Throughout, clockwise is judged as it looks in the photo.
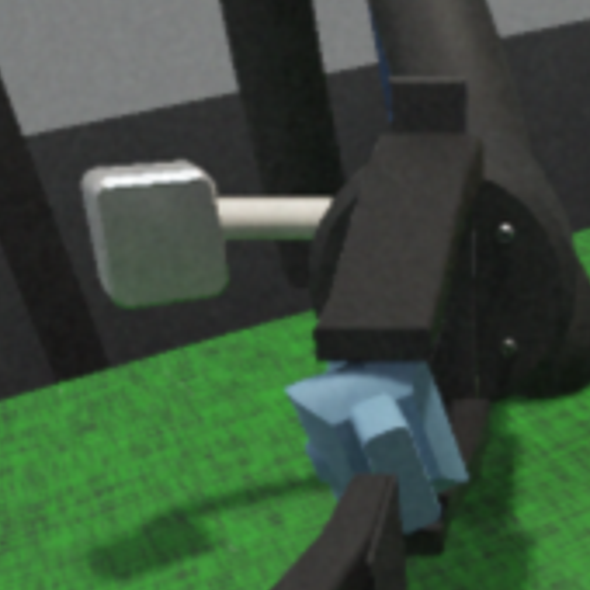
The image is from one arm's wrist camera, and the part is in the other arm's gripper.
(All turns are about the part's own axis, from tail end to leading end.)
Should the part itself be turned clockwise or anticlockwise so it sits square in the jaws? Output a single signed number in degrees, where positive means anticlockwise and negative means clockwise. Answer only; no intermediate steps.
-16
